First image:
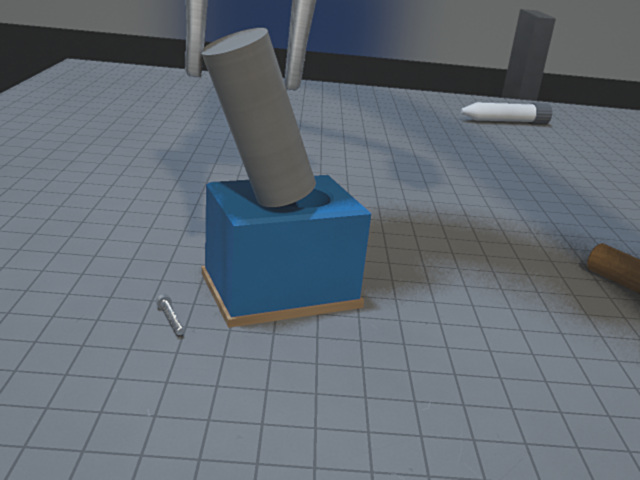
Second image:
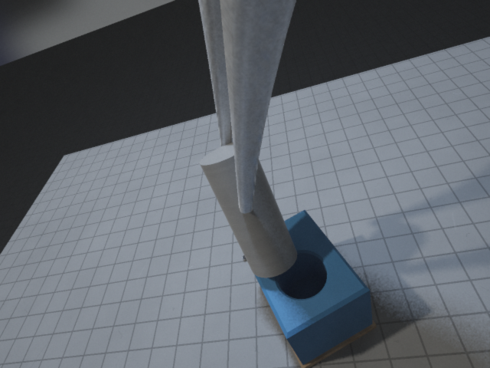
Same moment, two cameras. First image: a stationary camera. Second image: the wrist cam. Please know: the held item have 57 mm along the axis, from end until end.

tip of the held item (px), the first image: [286, 190]
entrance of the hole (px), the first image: [301, 194]
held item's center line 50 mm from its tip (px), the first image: [241, 61]
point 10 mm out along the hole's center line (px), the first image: [303, 170]
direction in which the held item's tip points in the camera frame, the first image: [0.27, 0.82, 0.51]
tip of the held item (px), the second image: [273, 260]
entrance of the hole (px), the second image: [301, 273]
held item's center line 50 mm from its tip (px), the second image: [232, 167]
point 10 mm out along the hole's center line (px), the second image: [297, 262]
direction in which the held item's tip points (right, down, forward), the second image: [0.38, 0.86, 0.35]
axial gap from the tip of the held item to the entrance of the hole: 5.7 mm
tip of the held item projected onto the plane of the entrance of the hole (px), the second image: [276, 266]
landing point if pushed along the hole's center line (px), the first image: [285, 204]
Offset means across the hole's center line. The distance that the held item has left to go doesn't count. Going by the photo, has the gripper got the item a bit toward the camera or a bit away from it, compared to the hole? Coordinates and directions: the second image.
A bit away from the camera, 8.6 mm.
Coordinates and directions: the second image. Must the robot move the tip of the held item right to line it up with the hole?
yes
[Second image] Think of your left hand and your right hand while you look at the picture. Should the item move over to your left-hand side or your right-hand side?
It should move over to the right-hand side.
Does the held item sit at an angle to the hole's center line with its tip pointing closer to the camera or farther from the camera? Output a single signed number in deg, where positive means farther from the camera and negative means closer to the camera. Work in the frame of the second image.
-22
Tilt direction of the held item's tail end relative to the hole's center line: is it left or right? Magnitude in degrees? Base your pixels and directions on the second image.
0 degrees
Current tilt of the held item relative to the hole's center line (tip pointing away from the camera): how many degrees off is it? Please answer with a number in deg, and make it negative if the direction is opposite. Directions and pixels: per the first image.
6
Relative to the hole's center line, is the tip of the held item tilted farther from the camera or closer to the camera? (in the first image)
farther
